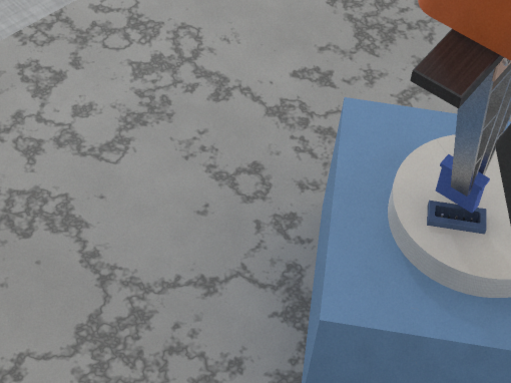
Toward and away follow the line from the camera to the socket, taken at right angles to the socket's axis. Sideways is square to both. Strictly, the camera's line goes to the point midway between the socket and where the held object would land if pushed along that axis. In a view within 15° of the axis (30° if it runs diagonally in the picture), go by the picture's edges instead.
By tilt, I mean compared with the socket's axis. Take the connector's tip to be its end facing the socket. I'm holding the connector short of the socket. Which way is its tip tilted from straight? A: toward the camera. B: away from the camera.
B
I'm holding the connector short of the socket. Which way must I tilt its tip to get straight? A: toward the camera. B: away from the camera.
A
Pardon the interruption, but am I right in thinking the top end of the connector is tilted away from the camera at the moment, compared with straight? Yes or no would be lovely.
No
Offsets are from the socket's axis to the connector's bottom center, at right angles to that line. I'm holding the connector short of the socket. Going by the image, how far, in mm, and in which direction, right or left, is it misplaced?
2 mm, left
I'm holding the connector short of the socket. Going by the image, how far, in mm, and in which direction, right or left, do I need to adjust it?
2 mm, right
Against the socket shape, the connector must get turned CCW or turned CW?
CCW
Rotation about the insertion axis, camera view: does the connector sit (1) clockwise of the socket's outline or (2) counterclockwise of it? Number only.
1
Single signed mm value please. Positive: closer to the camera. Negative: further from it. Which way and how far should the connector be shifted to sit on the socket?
6
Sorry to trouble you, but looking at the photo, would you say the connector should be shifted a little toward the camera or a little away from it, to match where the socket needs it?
toward
